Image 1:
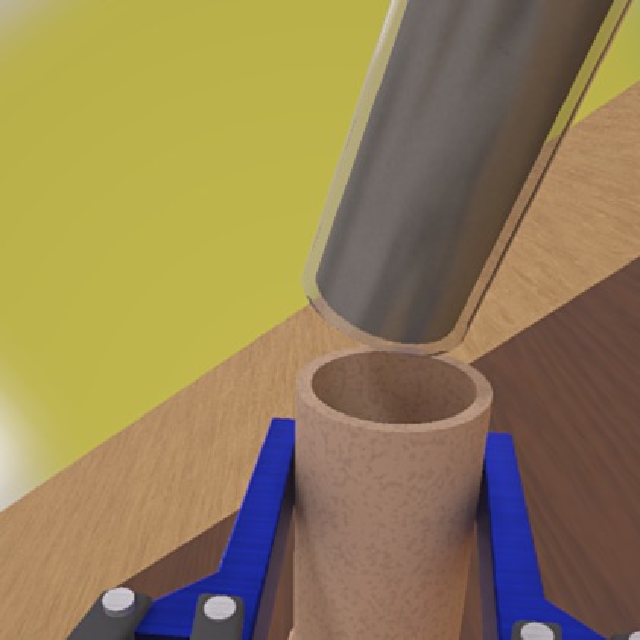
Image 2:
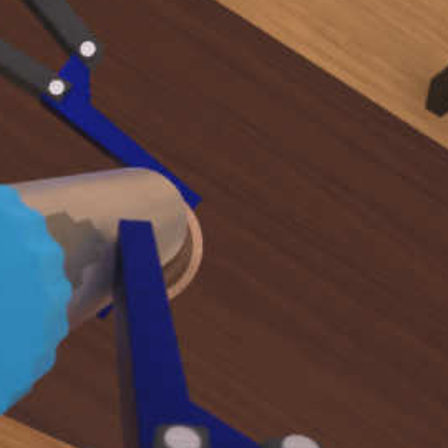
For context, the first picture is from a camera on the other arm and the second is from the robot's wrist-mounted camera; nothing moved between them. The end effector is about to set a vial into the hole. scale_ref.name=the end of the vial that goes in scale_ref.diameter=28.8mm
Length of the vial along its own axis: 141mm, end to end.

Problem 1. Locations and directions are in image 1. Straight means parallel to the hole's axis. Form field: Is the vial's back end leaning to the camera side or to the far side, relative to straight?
The back end leans 11° to the camera side.
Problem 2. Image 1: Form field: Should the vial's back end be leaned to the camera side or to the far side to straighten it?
The back end should be leaned 11° to the far side.
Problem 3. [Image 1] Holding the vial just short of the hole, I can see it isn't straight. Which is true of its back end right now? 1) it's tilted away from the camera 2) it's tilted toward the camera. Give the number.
2
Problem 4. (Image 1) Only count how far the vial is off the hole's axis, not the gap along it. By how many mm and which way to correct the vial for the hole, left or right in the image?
2.8 mm right
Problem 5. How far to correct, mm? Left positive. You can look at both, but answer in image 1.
-2.8 mm
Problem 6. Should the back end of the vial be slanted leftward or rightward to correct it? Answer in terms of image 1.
It should be slanted leftward.
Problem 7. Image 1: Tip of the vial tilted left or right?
Left
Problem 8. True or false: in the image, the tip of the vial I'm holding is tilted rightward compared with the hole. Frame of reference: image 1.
False
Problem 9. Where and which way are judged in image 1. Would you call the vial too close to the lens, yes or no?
Yes
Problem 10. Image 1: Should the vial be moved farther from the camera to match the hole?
Yes
